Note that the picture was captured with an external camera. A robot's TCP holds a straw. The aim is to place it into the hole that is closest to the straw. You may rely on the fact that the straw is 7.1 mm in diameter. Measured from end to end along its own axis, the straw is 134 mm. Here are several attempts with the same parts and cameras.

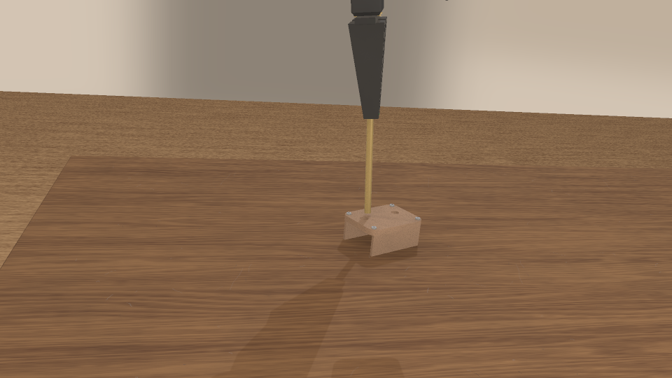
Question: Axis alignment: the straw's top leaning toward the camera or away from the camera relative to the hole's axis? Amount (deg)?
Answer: 8° away

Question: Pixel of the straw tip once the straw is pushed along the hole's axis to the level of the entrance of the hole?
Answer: (367, 215)

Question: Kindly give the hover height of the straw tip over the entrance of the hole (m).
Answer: 0.0031

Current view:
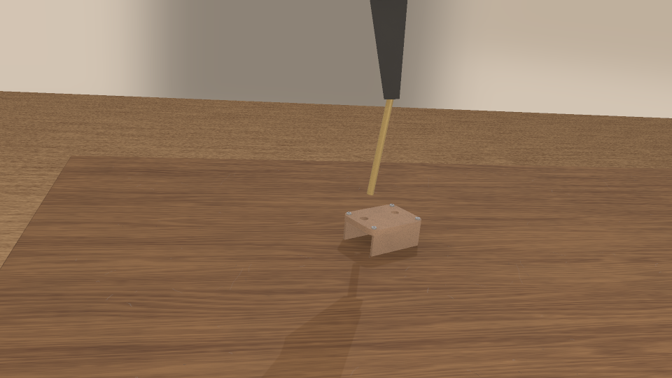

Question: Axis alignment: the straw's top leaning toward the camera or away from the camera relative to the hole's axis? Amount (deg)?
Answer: 9° away

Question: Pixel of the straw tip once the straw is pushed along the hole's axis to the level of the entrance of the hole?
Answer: (367, 218)

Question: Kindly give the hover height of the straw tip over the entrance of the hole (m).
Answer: 0.0278

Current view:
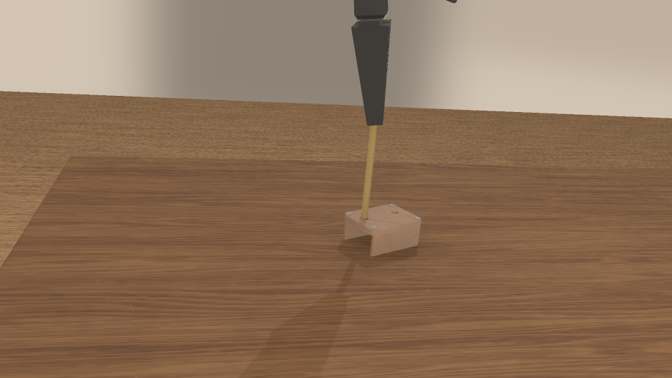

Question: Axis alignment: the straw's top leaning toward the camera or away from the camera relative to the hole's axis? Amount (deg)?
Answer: 0°

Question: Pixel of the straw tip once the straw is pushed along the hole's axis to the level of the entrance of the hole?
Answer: (364, 218)

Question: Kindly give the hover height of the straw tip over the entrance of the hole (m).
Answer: 0.0013

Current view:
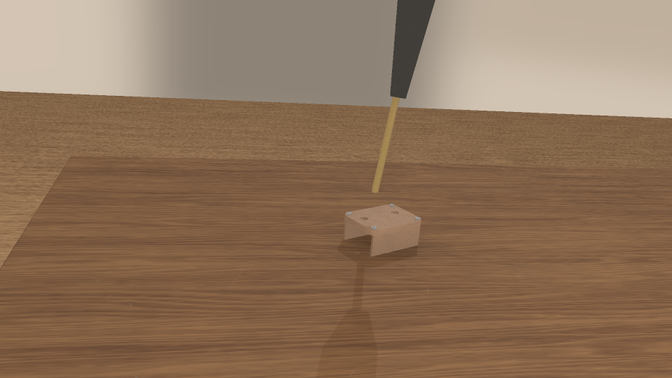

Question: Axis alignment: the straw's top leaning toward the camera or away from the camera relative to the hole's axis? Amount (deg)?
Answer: 1° away

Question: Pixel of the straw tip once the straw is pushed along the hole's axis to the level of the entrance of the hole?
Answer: (371, 218)

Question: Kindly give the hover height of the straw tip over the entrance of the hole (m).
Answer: 0.0301

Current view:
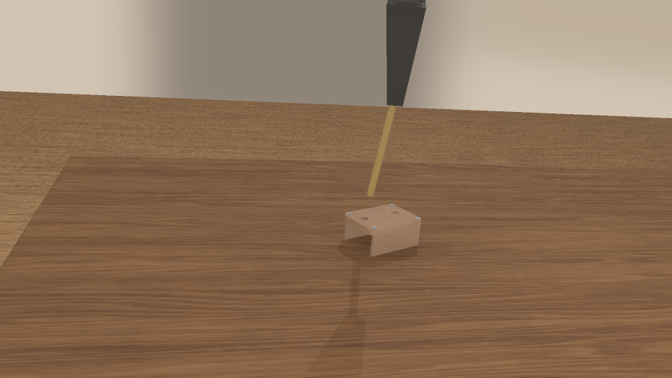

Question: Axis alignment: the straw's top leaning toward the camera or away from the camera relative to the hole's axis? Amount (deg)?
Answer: 5° toward

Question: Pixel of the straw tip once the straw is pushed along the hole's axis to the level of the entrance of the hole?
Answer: (367, 218)

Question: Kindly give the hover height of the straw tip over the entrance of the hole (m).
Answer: 0.0272

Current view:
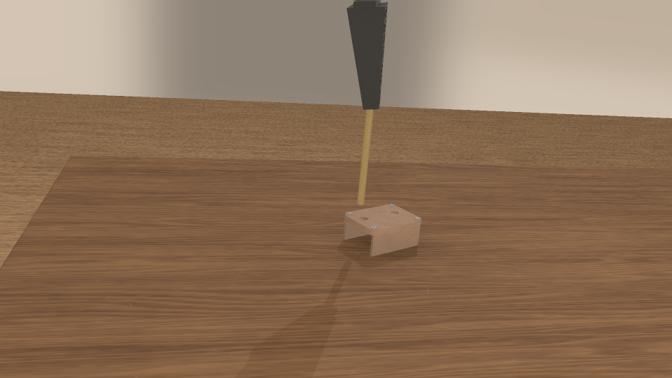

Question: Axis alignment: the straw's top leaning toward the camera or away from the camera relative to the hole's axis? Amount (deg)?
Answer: 0°

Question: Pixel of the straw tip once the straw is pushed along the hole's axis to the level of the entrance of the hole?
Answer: (358, 219)

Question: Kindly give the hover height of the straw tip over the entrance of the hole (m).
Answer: 0.0180

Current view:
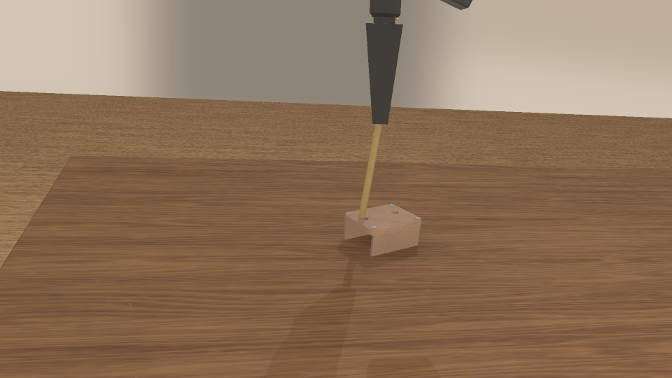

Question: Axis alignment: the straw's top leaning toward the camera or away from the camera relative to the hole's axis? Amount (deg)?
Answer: 5° away

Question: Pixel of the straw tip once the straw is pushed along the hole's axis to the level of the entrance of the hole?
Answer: (361, 217)

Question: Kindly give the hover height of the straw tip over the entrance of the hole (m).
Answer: 0.0006
